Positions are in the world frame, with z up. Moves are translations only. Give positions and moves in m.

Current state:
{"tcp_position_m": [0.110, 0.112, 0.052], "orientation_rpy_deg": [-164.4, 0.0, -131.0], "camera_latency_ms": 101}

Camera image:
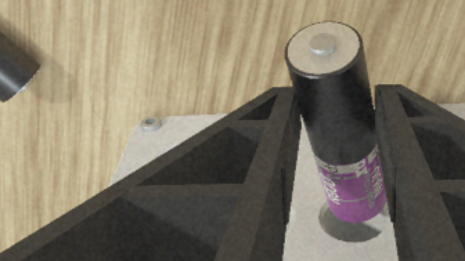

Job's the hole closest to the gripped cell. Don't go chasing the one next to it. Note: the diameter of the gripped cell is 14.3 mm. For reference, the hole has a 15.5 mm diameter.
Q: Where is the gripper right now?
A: [0.110, 0.112, 0.052]
